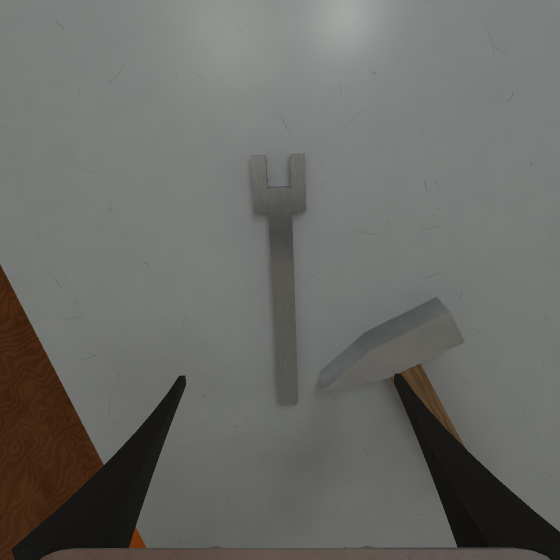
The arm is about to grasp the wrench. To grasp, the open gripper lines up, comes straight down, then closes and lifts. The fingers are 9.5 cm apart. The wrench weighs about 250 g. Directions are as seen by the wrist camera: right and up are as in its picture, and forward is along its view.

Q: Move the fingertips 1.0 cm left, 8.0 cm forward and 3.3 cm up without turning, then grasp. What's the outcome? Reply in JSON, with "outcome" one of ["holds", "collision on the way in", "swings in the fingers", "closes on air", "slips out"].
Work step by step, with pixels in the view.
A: Open fingertips: [199, 298] and [345, 297]
Their height above the table: 3.2 cm
Way in: clear.
Between the pads: nothing. They close 2.3 cm short of it.
Answer: {"outcome": "closes on air"}
